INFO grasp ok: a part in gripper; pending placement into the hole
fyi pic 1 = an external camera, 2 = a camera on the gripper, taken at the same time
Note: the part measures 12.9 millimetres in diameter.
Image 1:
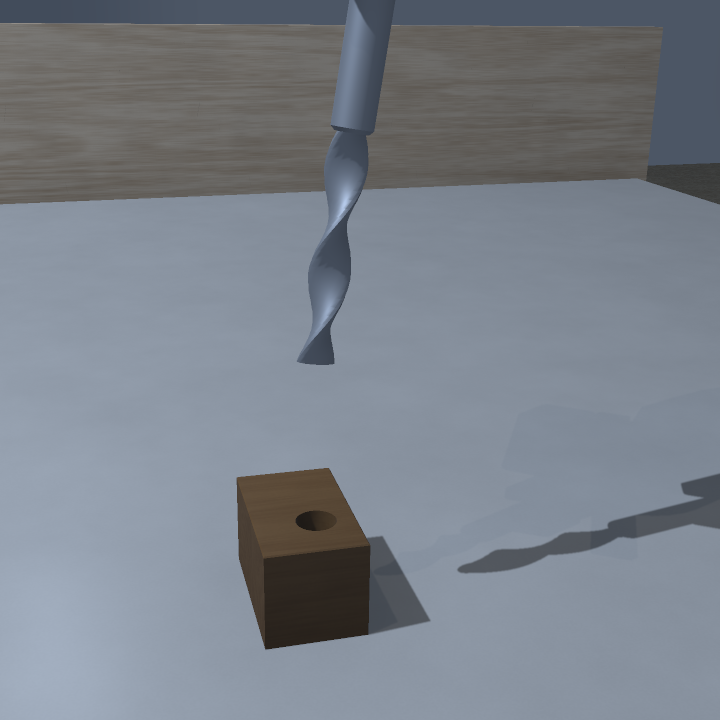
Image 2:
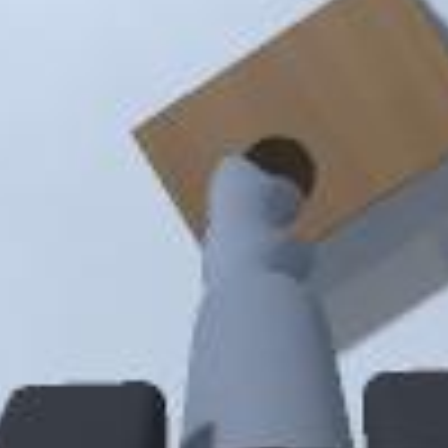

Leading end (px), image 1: [315, 362]
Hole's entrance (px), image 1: [316, 520]
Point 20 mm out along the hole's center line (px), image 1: [316, 464]
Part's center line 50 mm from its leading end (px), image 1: [341, 200]
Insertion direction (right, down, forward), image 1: [-0.01, 0.94, 0.34]
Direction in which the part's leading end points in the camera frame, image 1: [-0.16, 0.96, 0.24]
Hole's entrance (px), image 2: [277, 174]
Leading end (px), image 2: [255, 192]
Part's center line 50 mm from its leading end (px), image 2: [259, 283]
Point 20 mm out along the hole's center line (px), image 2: [262, 183]
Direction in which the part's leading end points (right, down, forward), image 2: [0.01, 0.02, 1.00]
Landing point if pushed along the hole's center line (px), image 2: [296, 166]
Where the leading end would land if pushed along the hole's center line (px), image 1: [315, 515]
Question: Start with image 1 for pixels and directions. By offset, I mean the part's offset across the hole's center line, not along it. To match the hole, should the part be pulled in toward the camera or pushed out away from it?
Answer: Pulled in
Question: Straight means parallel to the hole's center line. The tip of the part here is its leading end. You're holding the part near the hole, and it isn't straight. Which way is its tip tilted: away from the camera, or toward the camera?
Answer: toward
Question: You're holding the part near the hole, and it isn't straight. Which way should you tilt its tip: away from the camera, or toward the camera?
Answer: away
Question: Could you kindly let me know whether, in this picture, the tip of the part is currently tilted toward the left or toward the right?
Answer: The tip is tilted toward the left.
